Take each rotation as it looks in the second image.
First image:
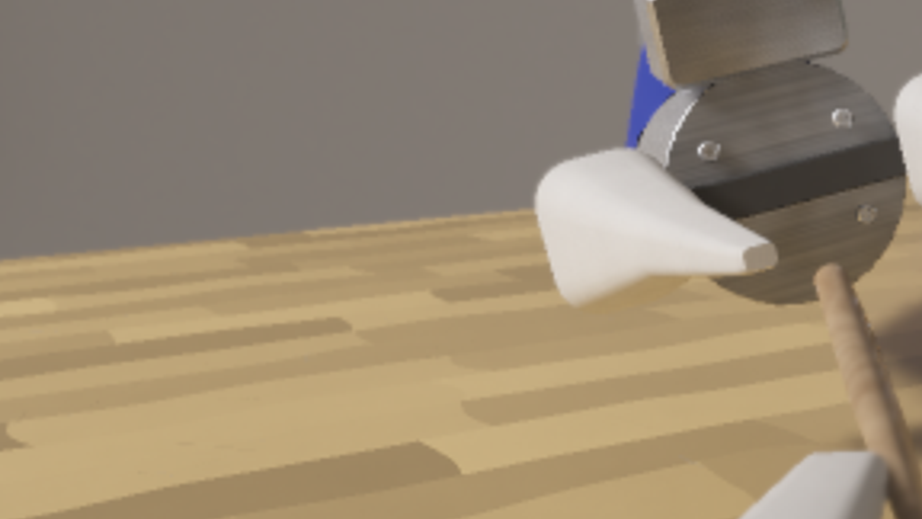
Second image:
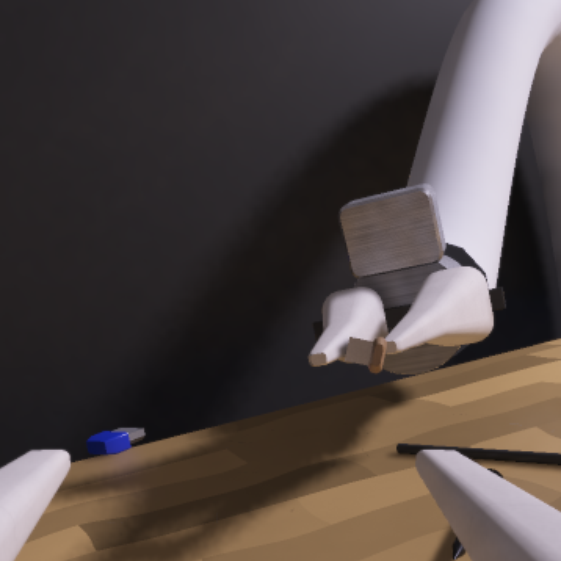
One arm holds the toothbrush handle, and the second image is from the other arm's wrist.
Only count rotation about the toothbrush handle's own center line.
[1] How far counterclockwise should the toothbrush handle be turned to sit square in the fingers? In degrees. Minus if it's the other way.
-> 21
